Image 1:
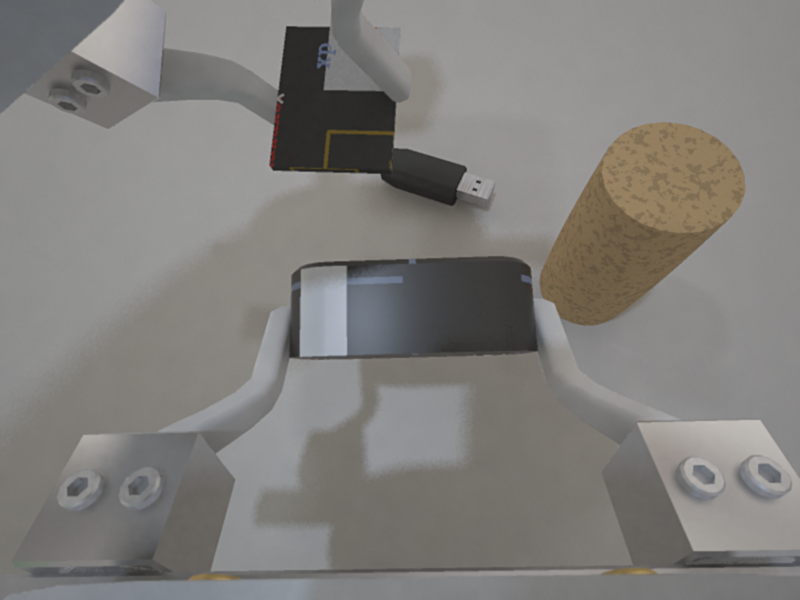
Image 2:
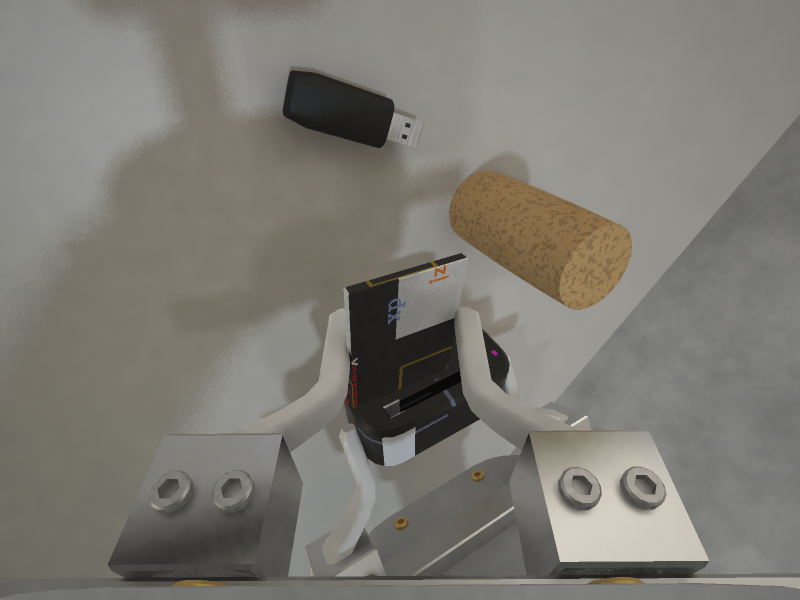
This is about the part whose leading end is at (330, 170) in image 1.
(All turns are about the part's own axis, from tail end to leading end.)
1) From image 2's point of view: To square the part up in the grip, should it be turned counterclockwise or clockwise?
Clockwise
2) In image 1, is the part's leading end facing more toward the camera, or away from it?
Toward
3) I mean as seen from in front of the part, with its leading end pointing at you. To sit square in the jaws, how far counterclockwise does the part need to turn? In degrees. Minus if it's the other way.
29
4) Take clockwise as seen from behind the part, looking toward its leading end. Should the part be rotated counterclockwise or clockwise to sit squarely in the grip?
Clockwise
